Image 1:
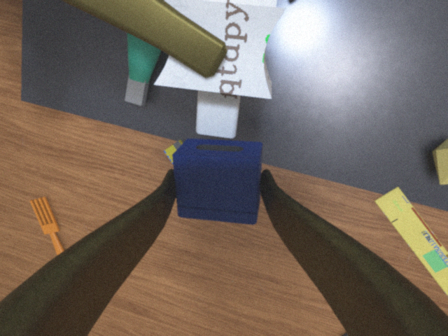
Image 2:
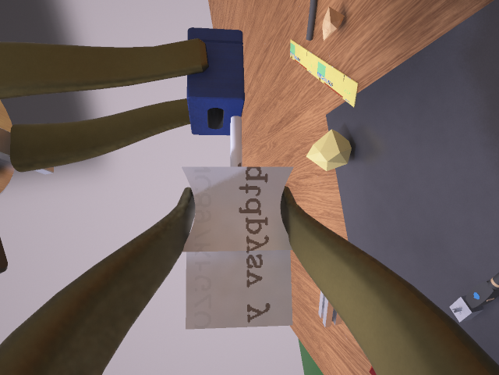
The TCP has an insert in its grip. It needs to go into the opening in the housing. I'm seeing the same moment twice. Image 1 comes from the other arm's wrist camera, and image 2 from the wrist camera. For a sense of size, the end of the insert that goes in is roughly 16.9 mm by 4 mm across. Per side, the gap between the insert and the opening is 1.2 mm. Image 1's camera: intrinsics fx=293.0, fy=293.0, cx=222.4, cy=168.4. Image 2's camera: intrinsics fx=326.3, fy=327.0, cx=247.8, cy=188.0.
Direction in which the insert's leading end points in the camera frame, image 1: [-0.09, 0.90, 0.43]
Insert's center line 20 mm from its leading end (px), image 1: (219, 86)
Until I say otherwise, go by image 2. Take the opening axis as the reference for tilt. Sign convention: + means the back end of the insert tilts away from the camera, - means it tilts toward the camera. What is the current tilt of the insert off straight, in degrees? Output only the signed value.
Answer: +6
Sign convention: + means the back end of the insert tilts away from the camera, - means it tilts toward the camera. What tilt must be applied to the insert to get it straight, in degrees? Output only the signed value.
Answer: -6
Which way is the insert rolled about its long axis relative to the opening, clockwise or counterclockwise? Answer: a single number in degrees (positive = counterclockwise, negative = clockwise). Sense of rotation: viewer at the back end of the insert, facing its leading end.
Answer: 2
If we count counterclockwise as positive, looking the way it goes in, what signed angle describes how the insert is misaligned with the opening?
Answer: 2°
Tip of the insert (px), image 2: (235, 123)
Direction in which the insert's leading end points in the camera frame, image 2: [-0.02, -0.99, 0.13]
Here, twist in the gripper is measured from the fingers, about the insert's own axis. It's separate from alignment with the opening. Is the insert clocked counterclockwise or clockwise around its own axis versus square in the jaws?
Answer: Clockwise
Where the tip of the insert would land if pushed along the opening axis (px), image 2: (235, 116)
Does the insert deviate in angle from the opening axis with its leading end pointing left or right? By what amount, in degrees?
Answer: 0°
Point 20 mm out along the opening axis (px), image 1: (218, 97)
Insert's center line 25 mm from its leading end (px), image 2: (236, 187)
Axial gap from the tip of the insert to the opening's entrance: 3.0 mm
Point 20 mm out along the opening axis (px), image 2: (215, 167)
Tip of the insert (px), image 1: (215, 134)
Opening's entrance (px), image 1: (219, 147)
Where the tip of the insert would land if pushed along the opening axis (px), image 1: (215, 141)
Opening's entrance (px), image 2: (215, 119)
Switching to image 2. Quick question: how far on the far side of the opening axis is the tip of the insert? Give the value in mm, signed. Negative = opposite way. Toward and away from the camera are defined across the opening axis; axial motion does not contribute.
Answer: -2.8
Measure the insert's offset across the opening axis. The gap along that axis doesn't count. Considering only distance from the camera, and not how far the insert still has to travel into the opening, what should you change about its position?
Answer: Move it farther from the camera
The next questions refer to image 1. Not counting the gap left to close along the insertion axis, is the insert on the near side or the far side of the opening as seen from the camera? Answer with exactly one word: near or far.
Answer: far
